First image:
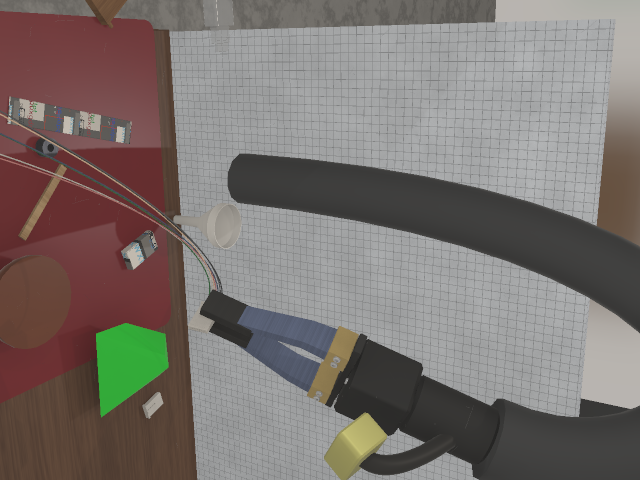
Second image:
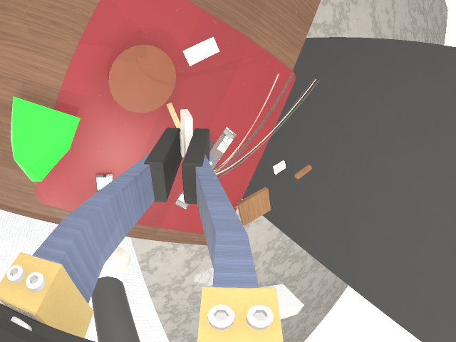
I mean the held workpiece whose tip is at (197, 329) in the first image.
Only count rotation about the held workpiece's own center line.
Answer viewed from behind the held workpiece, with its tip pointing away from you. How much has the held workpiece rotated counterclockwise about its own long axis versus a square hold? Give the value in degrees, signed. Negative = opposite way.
-19
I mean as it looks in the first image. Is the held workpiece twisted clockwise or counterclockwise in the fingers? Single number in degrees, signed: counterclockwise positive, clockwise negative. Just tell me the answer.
+19
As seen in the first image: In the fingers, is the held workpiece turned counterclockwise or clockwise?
Counterclockwise
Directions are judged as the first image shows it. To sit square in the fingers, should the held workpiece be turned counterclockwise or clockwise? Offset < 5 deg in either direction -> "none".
Clockwise
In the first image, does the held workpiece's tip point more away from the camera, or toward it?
Toward
